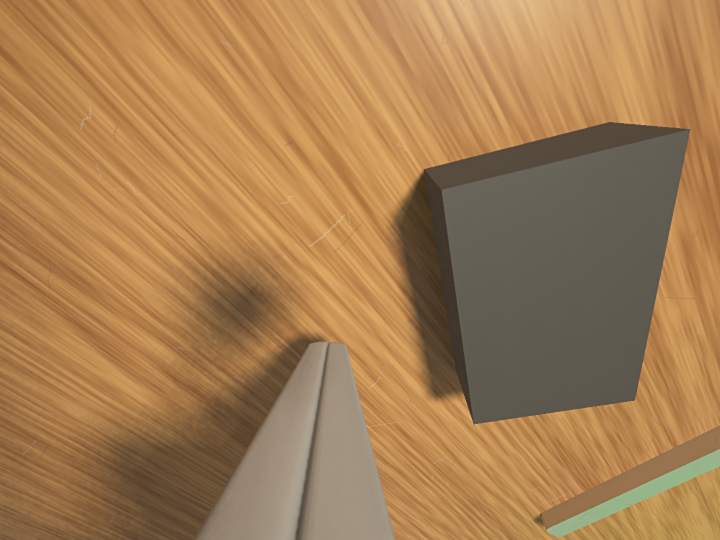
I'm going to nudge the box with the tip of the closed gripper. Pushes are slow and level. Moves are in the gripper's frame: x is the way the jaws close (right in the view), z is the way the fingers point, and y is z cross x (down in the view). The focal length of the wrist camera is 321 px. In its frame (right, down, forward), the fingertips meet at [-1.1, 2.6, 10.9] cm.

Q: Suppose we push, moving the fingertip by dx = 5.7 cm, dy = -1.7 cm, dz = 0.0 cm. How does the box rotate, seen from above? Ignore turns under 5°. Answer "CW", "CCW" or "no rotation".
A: no rotation

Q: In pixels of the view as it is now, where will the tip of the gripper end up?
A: [507, 311]

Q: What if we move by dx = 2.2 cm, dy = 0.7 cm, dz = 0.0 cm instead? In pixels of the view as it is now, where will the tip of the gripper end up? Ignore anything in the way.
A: [390, 363]
